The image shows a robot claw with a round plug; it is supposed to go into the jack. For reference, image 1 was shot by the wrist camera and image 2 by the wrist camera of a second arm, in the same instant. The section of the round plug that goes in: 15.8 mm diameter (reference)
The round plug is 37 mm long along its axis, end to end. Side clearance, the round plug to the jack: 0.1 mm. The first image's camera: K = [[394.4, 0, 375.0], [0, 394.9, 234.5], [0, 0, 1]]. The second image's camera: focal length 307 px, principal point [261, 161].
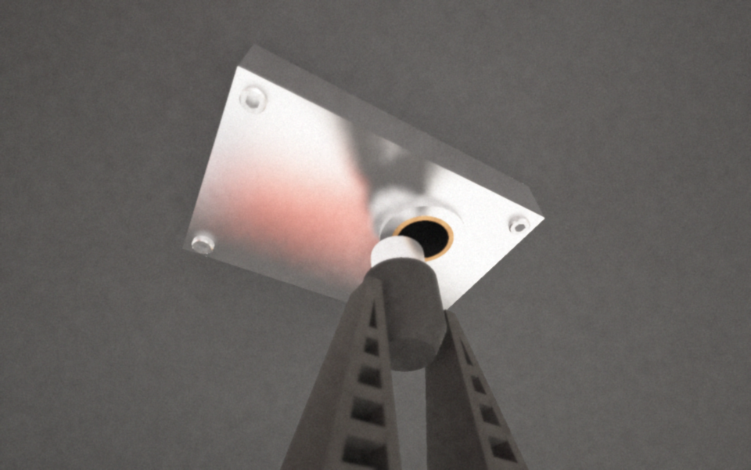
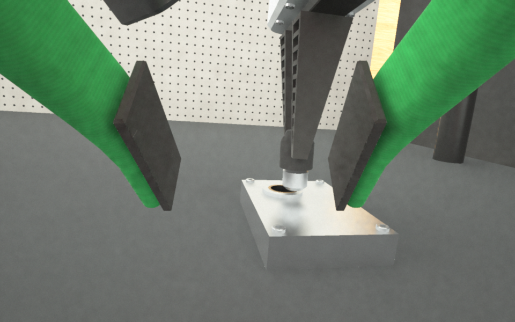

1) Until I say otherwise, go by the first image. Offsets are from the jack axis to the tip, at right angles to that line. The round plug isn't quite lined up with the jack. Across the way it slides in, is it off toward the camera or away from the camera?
away
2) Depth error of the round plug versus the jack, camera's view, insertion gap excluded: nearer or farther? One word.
farther
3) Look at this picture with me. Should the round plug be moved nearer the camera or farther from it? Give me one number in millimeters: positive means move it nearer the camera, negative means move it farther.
+1.3 mm
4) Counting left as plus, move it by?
-8.2 mm
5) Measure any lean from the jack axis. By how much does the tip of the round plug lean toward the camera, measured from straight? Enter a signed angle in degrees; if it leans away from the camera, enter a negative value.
-2°
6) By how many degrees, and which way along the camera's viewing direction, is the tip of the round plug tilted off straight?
2° away from the camera
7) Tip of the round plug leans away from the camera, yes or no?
Yes
